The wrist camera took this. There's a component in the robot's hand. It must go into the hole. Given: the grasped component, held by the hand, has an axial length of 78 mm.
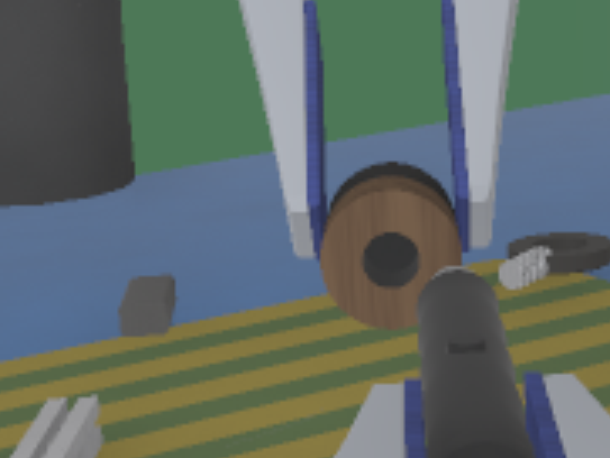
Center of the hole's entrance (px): (391, 260)
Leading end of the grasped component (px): (454, 292)
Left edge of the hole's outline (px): (362, 260)
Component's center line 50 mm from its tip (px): (471, 401)
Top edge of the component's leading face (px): (455, 265)
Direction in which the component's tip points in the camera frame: [0.03, -0.21, 0.98]
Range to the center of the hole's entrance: 23.6 cm
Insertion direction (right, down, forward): [0.03, -0.21, 0.98]
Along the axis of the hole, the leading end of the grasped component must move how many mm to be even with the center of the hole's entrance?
Unclear from nearly end-on: probably 0 to 10 mm. A look from the side would help.
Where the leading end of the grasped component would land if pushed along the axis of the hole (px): (454, 291)
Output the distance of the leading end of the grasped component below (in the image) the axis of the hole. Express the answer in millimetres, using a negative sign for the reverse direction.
4
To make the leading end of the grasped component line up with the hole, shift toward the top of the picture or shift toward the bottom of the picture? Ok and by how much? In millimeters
Up, 4 mm
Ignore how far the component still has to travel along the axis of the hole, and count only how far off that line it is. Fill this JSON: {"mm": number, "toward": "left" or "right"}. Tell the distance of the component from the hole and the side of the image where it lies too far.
{"mm": 9, "toward": "right"}
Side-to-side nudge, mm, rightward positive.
-9 mm
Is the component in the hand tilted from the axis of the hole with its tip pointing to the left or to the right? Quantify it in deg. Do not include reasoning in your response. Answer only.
0°
